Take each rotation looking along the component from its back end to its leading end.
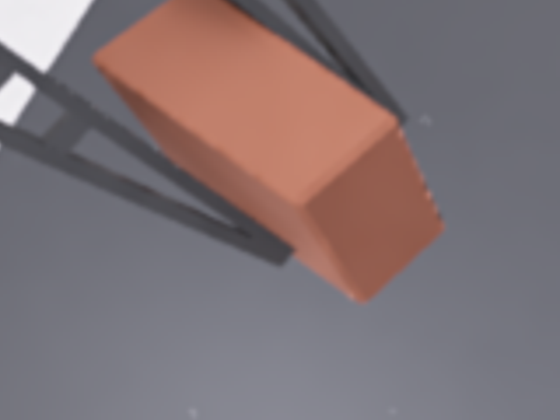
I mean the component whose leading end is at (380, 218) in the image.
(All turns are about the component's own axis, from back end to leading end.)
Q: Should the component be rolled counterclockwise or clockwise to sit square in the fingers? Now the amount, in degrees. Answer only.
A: clockwise, 13°
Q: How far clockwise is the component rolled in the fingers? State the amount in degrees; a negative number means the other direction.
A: -13
